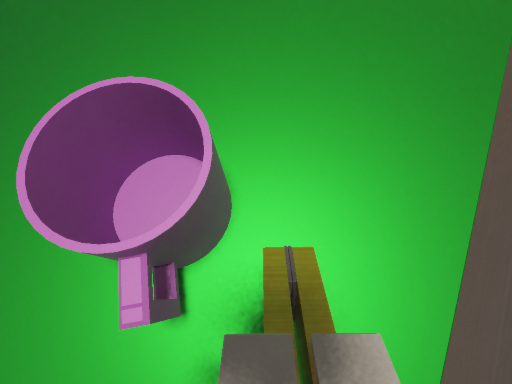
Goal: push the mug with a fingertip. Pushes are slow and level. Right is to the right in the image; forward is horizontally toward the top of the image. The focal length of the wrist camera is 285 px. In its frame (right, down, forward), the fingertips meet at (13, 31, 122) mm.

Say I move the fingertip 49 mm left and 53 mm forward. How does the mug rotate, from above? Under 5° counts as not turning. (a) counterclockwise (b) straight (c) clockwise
a

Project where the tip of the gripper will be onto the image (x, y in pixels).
(184, 154)

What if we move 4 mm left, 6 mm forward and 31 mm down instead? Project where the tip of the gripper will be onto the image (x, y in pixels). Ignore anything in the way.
(275, 258)

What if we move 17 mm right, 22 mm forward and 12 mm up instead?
(328, 205)
